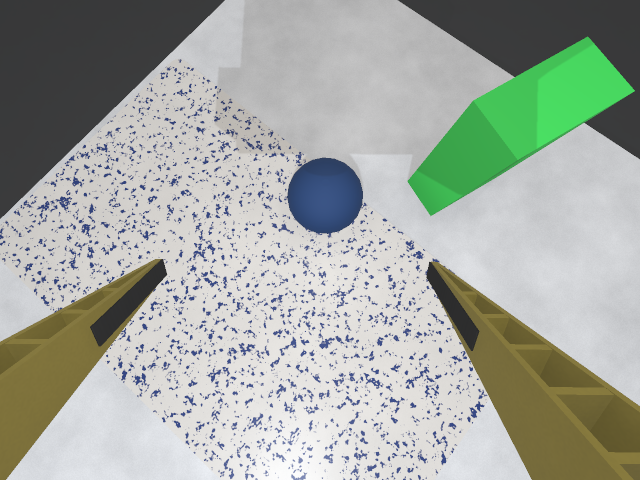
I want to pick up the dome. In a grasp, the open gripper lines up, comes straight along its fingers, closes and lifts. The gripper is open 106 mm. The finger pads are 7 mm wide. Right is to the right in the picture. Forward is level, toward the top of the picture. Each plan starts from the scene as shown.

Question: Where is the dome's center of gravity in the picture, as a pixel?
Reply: (325, 192)

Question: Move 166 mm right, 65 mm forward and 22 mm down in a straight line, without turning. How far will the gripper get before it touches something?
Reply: About 158 mm

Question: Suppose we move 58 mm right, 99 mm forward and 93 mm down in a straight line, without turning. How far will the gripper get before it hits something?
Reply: About 91 mm

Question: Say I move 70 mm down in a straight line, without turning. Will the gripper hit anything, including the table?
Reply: No
